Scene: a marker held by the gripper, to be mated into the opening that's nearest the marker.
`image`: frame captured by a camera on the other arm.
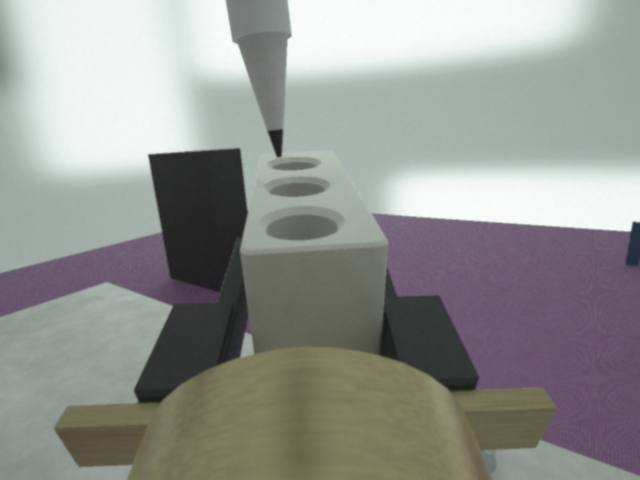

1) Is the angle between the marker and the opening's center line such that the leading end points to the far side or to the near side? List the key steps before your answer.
If it were straight, the marker would be seen about 77° from end-on
It's seen about 85° from end-on
Its back end leans 85 - 77 = 8° to the far side, so its leading end points to the near side
=> near side

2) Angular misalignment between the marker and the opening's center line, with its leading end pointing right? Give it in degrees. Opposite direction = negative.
4
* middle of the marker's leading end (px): (279, 157)
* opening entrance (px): (297, 185)
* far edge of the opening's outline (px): (296, 177)
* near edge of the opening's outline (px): (298, 194)
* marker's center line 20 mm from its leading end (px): (270, 93)
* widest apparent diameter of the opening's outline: 56 px
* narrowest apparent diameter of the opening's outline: 17 px
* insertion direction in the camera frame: [0.02, 0.90, 0.44]
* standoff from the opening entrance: 10.6 mm
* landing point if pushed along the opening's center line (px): (281, 187)
